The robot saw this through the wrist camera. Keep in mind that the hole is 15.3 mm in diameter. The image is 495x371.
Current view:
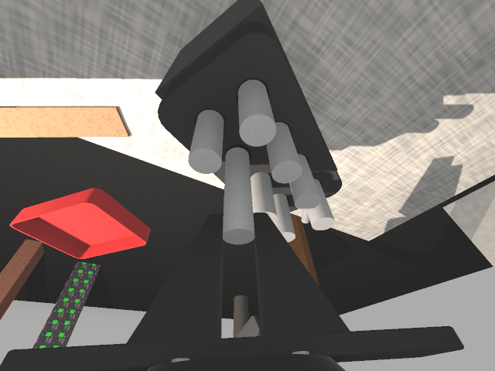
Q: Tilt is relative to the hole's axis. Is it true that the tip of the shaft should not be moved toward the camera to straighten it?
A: Yes
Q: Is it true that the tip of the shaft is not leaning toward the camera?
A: No
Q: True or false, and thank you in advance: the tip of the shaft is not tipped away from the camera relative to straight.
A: True
